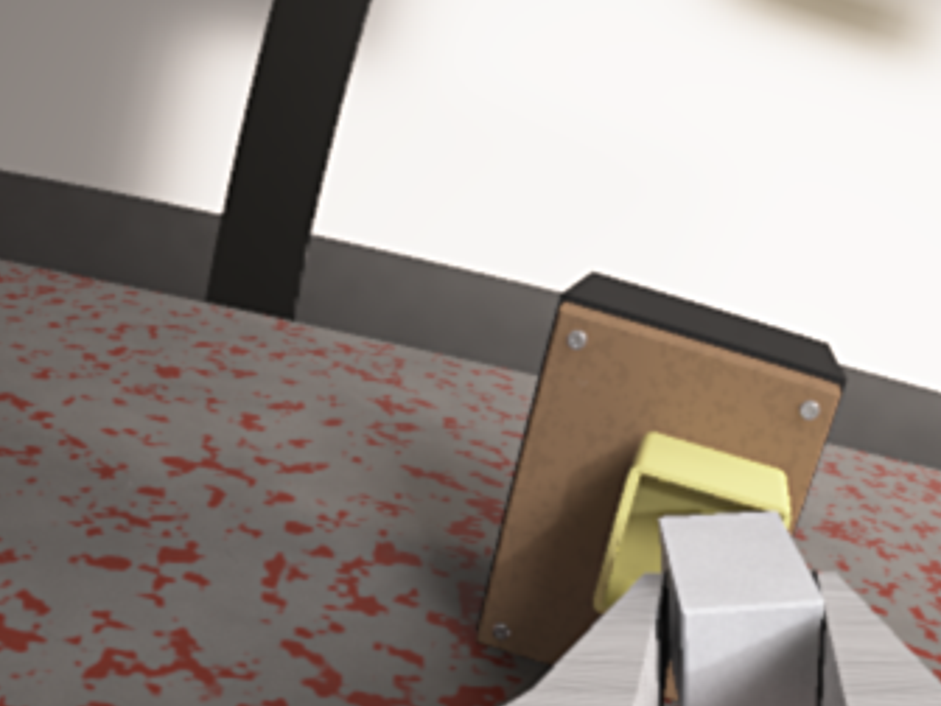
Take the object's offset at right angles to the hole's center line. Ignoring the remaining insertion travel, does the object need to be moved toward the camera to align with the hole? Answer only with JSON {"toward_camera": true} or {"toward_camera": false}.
{"toward_camera": false}
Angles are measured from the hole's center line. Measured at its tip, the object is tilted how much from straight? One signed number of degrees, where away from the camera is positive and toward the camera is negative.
-2°
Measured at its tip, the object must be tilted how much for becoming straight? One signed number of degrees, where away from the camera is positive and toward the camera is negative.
+2°
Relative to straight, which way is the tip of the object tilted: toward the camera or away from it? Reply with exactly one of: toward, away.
toward
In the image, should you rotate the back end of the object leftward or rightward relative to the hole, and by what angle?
Leftward, 10°
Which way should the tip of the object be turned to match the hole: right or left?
Right
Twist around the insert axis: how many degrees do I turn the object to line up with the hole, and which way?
17°, clockwise
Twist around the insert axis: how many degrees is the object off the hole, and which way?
17°, counterclockwise
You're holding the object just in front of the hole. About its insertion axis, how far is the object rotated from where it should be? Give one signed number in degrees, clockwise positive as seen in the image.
-17°
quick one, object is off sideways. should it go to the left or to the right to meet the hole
to the left
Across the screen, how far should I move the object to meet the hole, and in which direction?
6 mm to the left
